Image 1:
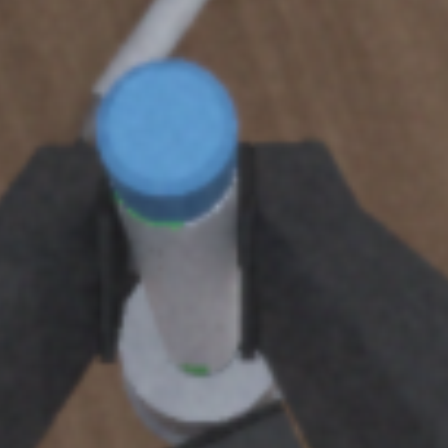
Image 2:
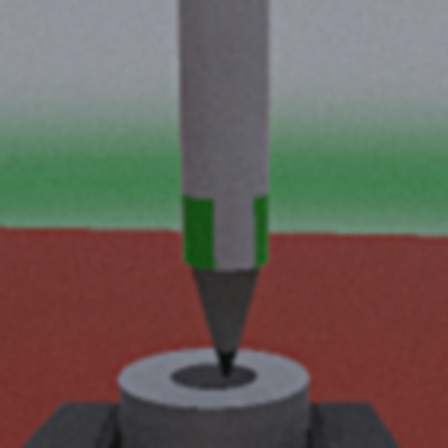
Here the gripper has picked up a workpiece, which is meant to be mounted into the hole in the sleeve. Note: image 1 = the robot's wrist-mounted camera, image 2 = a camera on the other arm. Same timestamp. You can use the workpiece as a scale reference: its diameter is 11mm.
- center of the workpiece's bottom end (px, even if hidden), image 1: (202,349)
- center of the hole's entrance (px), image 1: (201,338)
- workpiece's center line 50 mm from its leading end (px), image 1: (193,294)
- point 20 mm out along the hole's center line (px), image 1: (198,317)
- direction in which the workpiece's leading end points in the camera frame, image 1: [0.00, 0.24, 0.97]
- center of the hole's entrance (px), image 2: (214,376)
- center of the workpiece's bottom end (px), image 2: (226,376)
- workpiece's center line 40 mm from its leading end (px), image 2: (224,59)
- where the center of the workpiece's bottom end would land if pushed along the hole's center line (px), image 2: (226,377)
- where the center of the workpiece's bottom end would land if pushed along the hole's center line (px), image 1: (202,349)
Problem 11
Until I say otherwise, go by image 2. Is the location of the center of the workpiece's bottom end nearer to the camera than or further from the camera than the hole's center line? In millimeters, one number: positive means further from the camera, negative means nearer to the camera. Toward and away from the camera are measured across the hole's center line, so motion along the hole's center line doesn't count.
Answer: -0.6
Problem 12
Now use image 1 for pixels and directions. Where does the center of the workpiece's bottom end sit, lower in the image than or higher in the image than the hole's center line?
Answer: lower
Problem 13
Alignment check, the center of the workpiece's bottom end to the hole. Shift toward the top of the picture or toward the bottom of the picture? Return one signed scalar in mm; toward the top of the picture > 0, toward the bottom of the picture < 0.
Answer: 1.7
